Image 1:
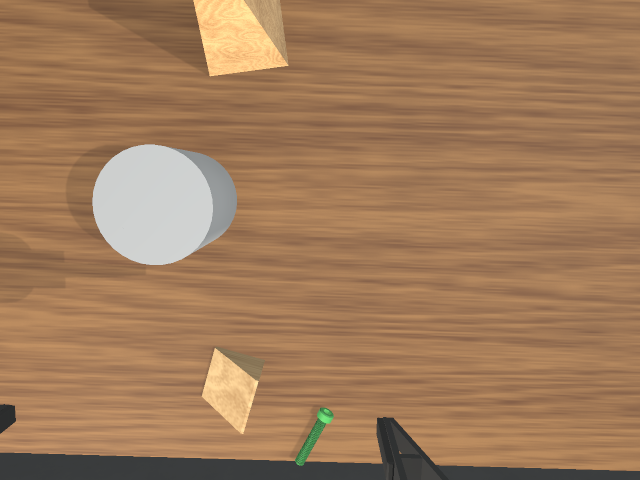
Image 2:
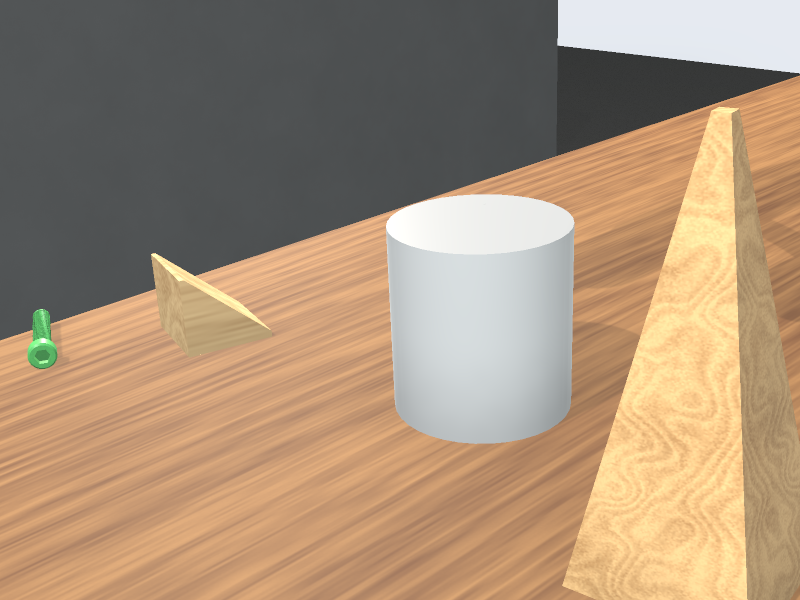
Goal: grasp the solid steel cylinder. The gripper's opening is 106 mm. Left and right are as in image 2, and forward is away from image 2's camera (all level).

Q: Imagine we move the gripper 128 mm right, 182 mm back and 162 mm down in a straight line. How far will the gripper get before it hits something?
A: About 198 mm
